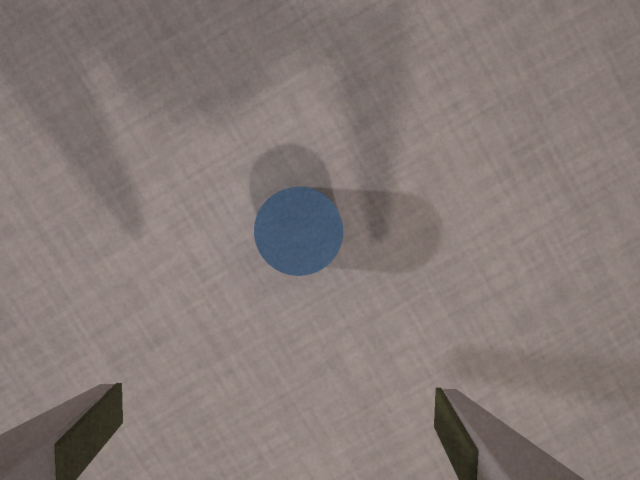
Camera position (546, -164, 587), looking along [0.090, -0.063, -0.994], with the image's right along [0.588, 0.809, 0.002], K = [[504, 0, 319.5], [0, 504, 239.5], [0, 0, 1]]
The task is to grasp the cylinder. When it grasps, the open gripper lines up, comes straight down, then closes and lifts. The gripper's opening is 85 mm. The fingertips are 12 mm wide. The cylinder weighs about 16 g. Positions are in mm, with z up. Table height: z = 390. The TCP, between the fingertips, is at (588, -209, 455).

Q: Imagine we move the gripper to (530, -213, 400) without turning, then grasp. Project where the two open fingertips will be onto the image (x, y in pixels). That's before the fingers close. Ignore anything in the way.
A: (72, 223) and (301, 227)

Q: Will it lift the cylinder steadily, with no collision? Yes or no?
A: No
